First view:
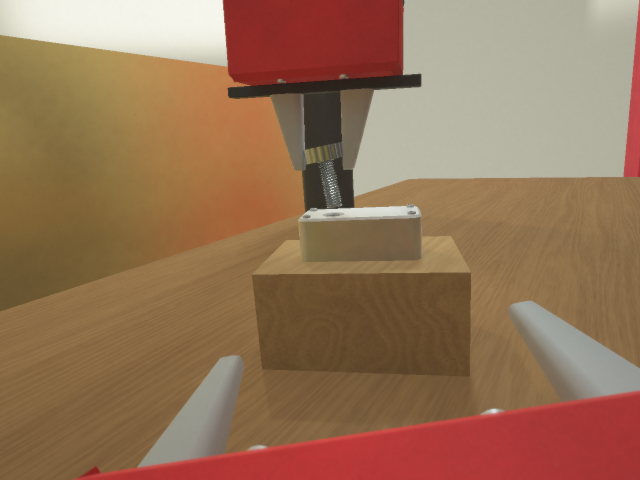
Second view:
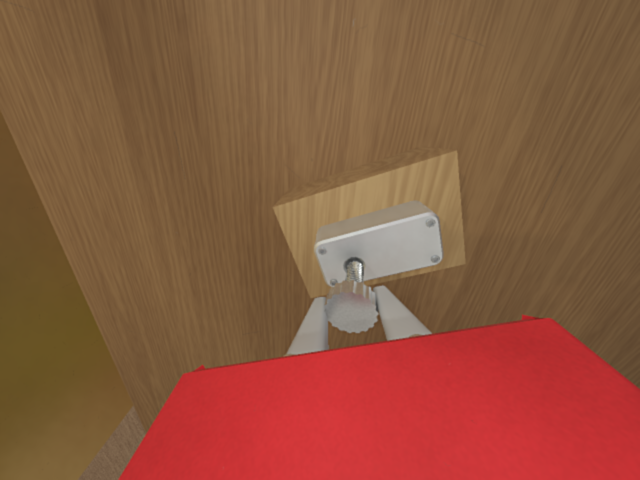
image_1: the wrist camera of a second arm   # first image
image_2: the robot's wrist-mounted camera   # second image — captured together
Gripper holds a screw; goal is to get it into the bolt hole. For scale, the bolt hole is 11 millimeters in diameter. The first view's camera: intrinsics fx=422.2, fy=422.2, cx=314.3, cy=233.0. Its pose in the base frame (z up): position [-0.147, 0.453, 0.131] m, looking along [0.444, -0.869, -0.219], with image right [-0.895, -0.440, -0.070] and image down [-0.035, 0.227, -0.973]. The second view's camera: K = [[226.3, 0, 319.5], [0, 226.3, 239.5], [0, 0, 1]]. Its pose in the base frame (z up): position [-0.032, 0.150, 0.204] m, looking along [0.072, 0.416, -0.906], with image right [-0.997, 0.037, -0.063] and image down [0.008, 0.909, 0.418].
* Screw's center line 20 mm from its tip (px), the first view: [328, 174]
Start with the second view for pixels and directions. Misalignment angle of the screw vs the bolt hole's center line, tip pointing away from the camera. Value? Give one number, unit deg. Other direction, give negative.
0
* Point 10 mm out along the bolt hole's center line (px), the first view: [332, 198]
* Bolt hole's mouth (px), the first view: [333, 214]
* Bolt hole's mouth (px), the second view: [354, 266]
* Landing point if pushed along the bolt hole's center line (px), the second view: [355, 264]
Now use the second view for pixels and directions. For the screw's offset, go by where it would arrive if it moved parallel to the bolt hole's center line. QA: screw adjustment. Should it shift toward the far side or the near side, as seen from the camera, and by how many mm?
Far side, 1.4 mm
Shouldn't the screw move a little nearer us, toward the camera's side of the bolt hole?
No
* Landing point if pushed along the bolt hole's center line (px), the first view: [335, 213]
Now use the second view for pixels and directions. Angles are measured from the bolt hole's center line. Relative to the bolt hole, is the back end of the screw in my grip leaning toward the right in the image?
No
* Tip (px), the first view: [334, 206]
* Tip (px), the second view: [355, 268]
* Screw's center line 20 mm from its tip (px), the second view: [353, 289]
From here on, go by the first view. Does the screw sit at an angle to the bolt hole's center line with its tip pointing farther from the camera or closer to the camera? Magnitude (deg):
2 degrees closer
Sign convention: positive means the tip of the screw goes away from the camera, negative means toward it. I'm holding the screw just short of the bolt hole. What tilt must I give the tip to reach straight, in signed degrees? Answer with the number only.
2
